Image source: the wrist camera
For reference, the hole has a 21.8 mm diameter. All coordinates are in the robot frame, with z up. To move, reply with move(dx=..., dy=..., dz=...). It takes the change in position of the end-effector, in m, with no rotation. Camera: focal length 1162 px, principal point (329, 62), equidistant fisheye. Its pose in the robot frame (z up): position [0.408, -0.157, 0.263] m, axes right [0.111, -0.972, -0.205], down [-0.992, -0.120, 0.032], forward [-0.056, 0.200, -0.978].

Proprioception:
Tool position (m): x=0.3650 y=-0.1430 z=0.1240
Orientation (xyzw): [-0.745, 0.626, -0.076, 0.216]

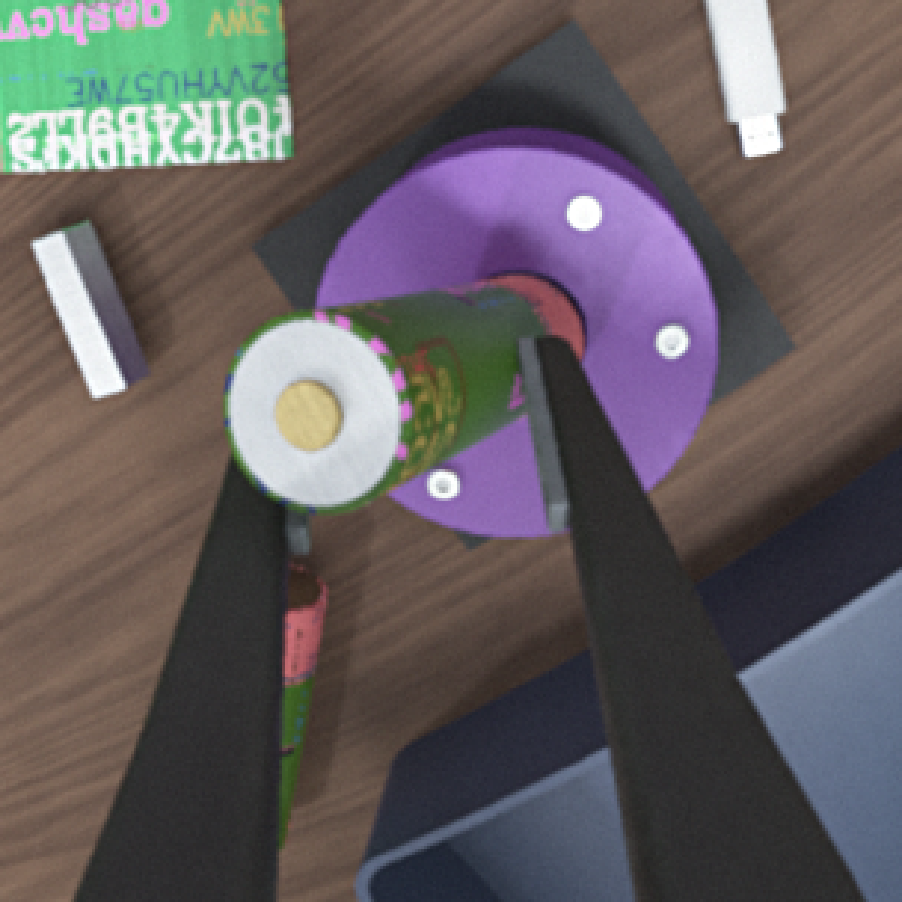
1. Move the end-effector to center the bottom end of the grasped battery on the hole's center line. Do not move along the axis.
move(dx=0.0002, dy=0.0000, dz=0.0000)
